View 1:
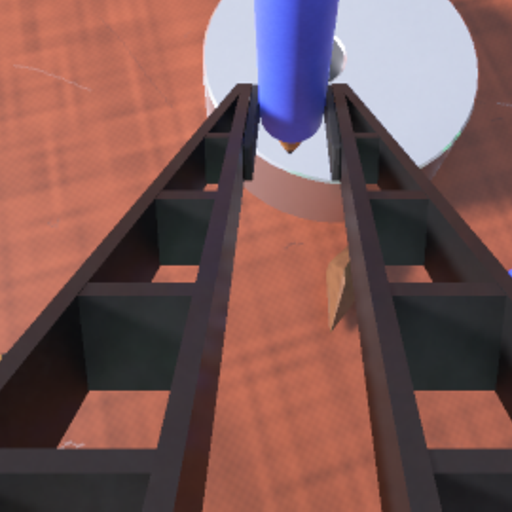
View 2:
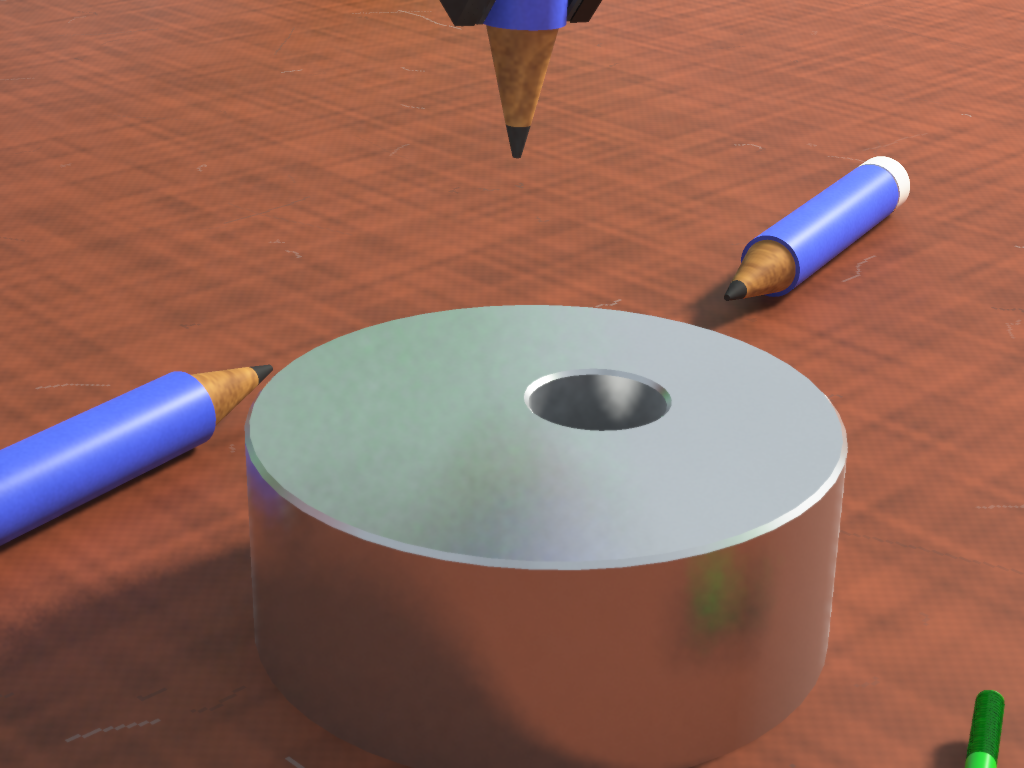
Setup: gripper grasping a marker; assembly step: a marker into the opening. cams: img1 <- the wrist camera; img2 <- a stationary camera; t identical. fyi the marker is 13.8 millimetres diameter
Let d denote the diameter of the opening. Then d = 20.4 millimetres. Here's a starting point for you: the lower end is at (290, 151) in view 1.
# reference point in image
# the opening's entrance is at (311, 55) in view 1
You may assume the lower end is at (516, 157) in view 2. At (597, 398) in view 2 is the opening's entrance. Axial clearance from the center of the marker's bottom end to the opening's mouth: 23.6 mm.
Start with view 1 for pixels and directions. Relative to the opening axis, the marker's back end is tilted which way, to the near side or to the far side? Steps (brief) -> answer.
If it were straight, the marker would be seen about 24° from end-on
It's seen about 22° from end-on
Its back end leans 24 - 22 = 2° to the near side, so its lower end points to the far side
So: Near side
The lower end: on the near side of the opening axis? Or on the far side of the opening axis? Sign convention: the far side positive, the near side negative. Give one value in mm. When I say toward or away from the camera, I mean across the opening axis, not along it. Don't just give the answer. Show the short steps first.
View 1: lower end at (290, 151), opening at (311, 55)
View 2: lower end at (516, 157), opening at (597, 398)
Let g be the gap along the axis, d the offset away from view 1's camera, and s the offset to the right in view 1
s ≈ -1.5 mm
In view 1 it looks -24.0 mm out along the axis: 0.54 g + 0.84 d + 0.01 s = -24.0
In view 2 it looks 38.6 mm out along the axis: 0.91 g - 0.39 d - 0.15 s = 38.6
Solving: g = 23.5 mm, d = -43.6 mm
So: -43.6
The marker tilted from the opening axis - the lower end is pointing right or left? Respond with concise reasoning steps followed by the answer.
Lower end at (290, 151)
50 mm back along its center line: (294, 47)
If it were straight, that would be at (307, 39)
The difference has a component of 11.5 px left
At about 5.47 px/mm, that's 11.5 / 5.47 = 2.1 mm
Its back end leans asin(2.1 / 50) = 2° that way, so its lower end points right
So: Right
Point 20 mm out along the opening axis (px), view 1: (318, 18)
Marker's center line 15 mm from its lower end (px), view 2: (520, 65)
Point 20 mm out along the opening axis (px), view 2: (602, 271)
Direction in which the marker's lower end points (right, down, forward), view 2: [-0.04, 0.93, 0.36]
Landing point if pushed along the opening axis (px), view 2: (514, 292)
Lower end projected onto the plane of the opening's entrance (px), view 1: (284, 187)
